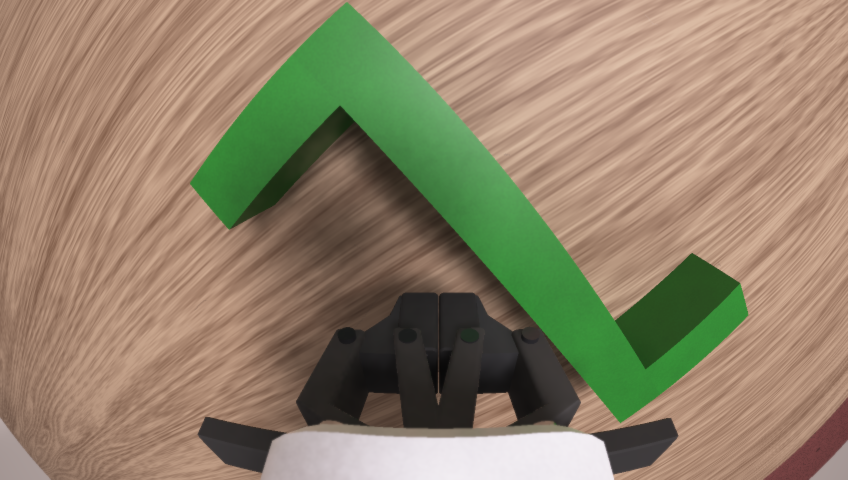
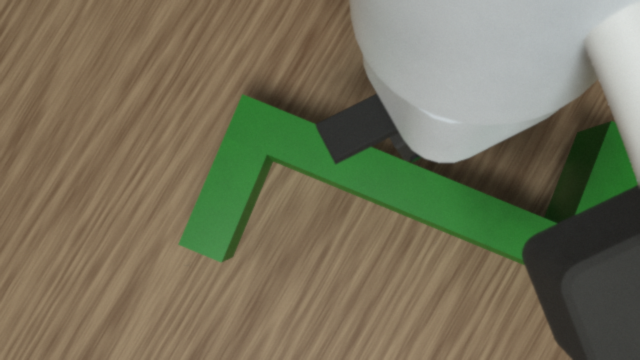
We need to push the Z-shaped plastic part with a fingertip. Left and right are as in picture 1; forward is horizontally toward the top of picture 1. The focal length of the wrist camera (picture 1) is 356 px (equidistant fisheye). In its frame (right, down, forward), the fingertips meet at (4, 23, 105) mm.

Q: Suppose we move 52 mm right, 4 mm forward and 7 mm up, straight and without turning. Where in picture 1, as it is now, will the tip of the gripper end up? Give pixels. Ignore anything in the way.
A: (612, 314)

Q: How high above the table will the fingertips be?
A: 35 mm

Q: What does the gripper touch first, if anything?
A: The Z-shaped plastic part
